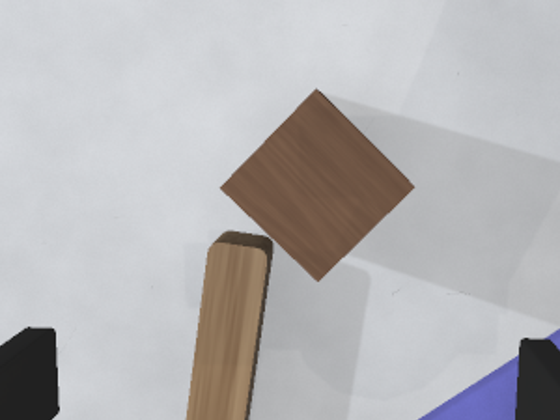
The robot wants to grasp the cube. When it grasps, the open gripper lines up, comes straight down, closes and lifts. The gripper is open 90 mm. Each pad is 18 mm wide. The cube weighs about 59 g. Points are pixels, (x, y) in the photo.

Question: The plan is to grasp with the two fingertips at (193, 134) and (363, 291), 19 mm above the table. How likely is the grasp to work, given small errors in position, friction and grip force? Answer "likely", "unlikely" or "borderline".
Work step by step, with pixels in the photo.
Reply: Way in: clear.
The fingers overlap it by 27 mm from their tips.
Width at the pads: 45 mm
Once gripped, the pads press on it head-on.
Weight: about 59 g
Center of mass: (319, 178), 21 mm horizontally from the middle of where it's gripped
The pads can hold that.
Answer: likely
